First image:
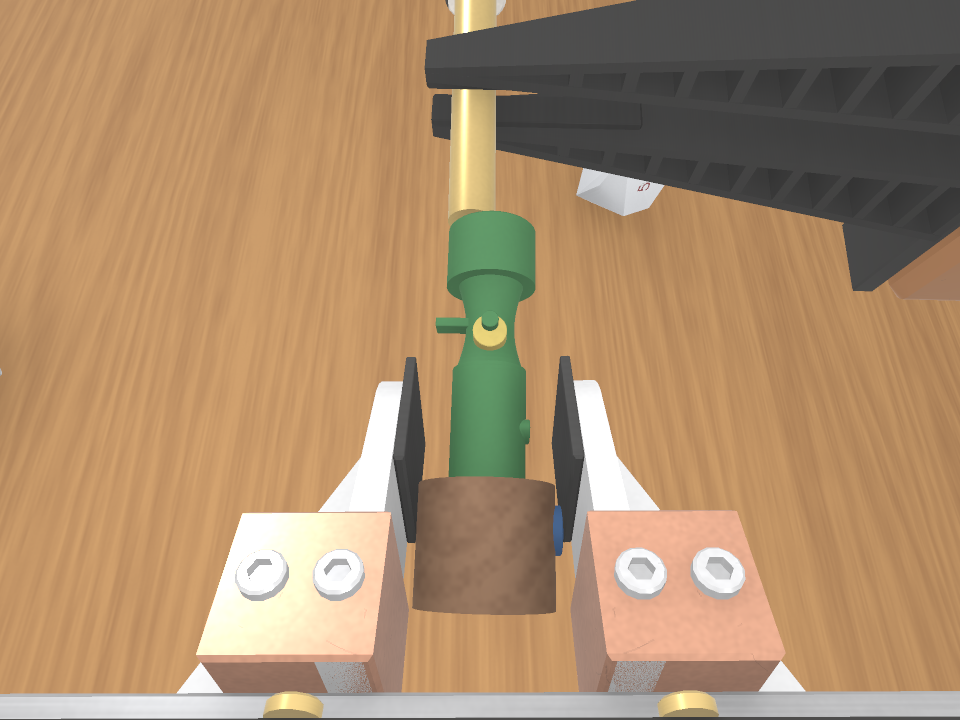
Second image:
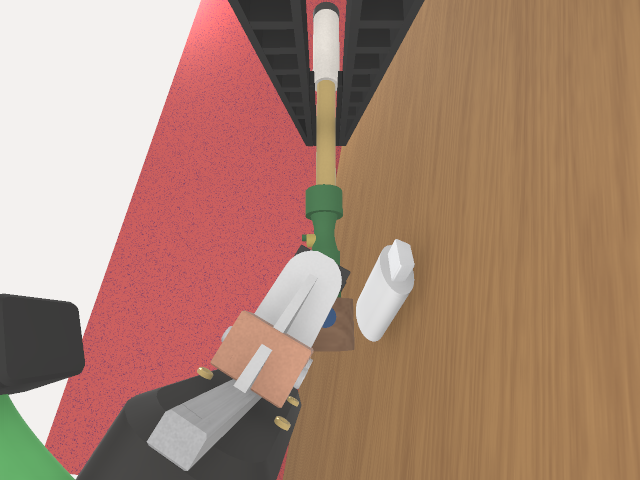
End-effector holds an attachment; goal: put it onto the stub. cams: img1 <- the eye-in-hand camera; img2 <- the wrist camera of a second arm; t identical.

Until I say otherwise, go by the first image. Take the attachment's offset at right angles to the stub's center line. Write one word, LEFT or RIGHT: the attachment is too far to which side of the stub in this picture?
RIGHT
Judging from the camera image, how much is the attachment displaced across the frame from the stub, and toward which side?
3.6 mm toward the right
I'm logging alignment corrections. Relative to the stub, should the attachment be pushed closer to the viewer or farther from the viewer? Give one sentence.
It should be pushed farther from the viewer.
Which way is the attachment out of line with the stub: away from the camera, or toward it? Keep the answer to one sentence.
It is out of line toward the camera.
